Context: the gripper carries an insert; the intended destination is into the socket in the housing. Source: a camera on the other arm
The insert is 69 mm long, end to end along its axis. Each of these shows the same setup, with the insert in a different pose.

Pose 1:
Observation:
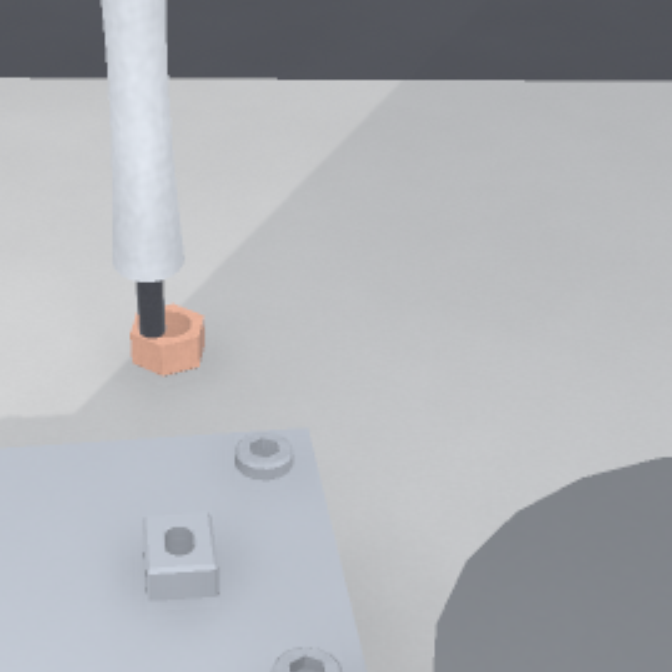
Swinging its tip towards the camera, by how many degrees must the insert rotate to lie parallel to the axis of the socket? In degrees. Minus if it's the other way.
0
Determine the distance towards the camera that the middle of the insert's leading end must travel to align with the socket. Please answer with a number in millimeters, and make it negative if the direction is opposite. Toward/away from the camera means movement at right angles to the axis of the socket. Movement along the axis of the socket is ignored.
3.2
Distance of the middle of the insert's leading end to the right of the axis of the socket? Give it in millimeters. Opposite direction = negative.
-1.4
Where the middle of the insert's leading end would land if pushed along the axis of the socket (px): (163, 517)

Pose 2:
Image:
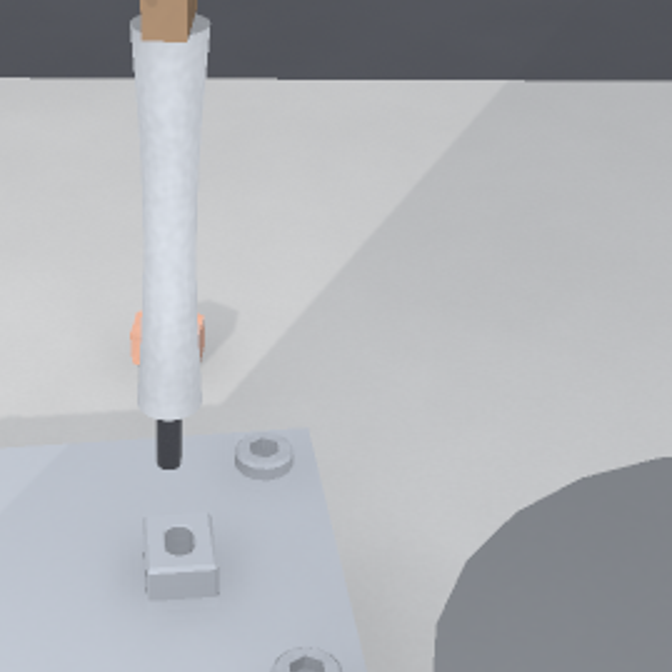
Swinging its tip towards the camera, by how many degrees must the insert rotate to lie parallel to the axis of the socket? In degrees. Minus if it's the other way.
-6
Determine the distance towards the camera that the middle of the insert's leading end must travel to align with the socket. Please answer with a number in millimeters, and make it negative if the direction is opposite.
2.7
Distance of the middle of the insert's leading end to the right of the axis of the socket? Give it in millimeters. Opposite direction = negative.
-0.6
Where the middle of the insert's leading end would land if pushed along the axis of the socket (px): (172, 520)

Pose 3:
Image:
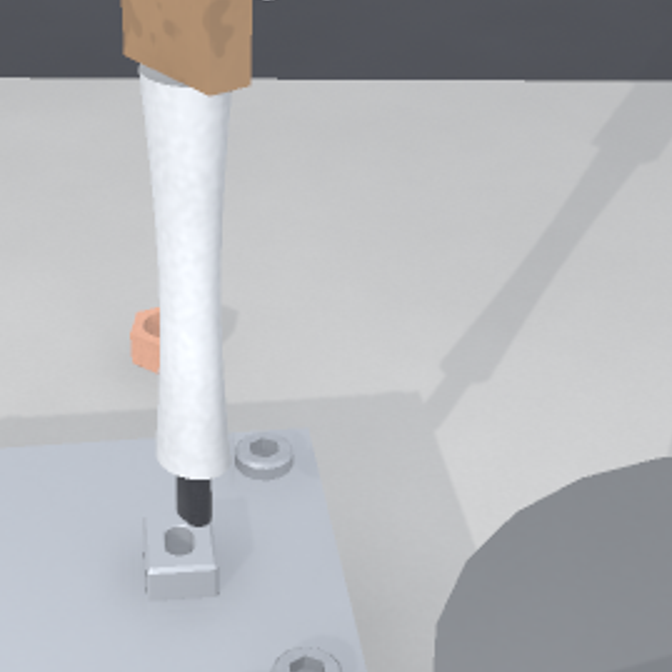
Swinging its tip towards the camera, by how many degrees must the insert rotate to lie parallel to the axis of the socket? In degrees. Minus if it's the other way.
-3
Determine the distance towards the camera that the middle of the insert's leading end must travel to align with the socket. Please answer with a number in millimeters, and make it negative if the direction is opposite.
-5.5
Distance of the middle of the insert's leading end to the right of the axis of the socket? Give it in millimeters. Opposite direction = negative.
1.4
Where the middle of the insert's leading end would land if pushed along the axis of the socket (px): (196, 579)

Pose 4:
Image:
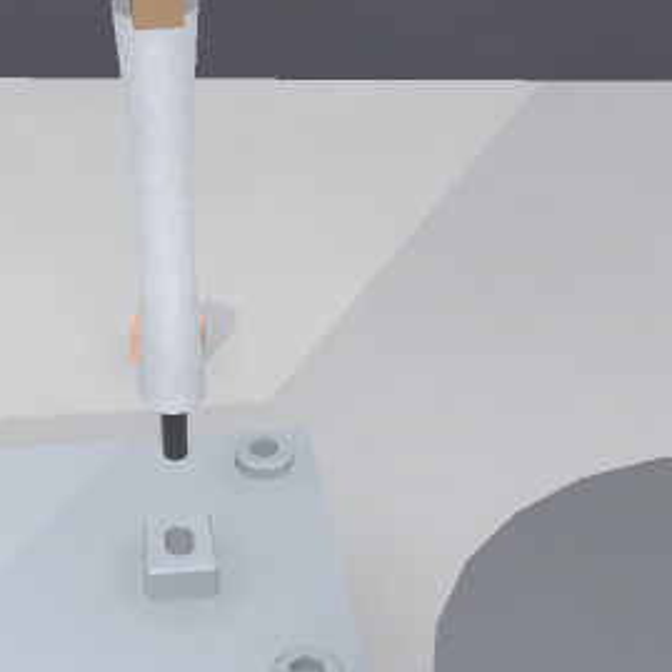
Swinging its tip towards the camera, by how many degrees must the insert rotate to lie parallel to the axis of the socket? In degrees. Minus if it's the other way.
0
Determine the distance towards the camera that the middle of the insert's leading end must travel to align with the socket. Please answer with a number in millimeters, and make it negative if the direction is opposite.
0.0
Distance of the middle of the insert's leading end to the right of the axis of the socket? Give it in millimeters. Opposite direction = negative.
0.0
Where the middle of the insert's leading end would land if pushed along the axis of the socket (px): (179, 539)

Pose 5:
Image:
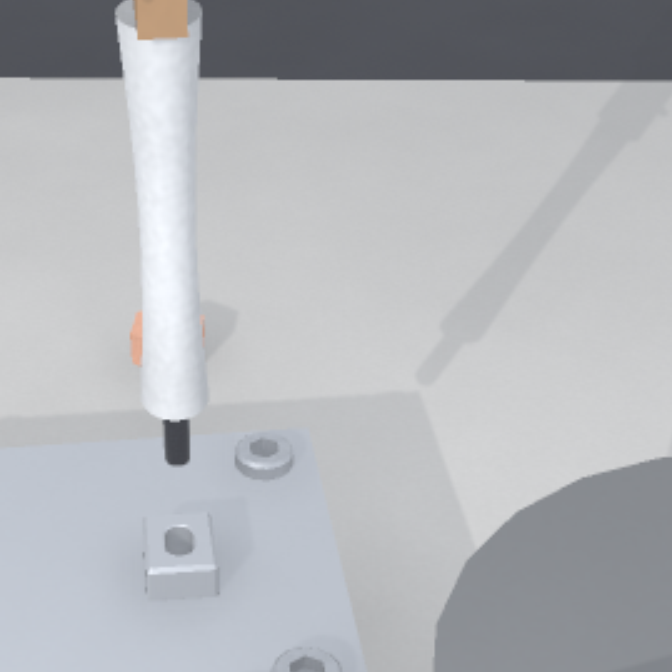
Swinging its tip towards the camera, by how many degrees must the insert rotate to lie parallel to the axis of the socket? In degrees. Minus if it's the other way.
0
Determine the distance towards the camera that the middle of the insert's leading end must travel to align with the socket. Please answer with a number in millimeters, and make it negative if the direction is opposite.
0.0
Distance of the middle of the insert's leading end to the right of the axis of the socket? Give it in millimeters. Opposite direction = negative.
0.2
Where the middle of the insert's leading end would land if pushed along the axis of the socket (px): (181, 539)

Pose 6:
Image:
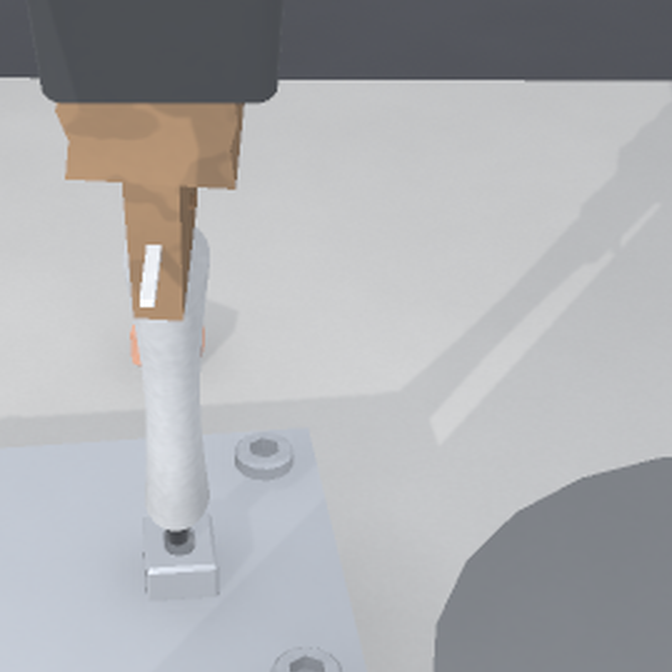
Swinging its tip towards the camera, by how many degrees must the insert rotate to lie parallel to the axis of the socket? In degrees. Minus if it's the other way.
20
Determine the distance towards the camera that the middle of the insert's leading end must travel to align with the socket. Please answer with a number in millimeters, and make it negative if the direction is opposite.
0.1
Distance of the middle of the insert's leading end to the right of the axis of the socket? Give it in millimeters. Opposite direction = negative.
0.0
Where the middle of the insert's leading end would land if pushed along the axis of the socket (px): (179, 538)

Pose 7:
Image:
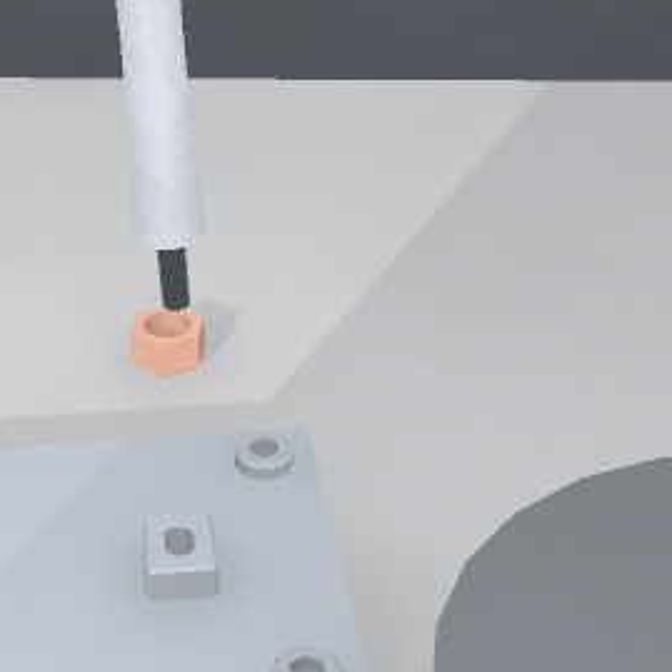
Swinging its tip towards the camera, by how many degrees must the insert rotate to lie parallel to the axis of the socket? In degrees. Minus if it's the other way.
-1
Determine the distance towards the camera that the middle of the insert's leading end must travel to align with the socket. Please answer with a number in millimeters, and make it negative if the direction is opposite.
0.9
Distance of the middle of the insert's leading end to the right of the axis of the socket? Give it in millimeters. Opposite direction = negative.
0.6
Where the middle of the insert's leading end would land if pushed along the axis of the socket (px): (185, 533)

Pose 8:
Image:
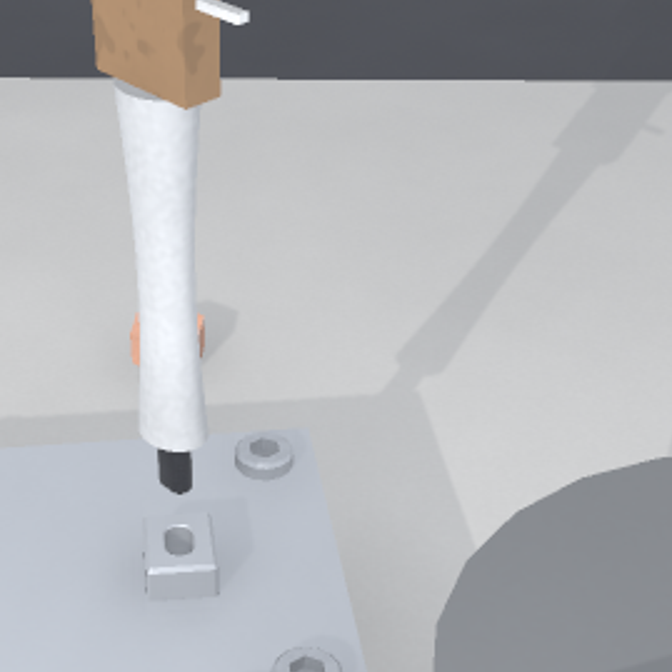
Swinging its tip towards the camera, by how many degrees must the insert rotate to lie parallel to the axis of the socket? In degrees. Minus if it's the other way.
0
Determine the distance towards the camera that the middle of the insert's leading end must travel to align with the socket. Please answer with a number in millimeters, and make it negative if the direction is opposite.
3.1
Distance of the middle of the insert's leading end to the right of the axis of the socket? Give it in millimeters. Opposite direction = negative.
-0.1
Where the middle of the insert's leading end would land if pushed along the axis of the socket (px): (177, 517)
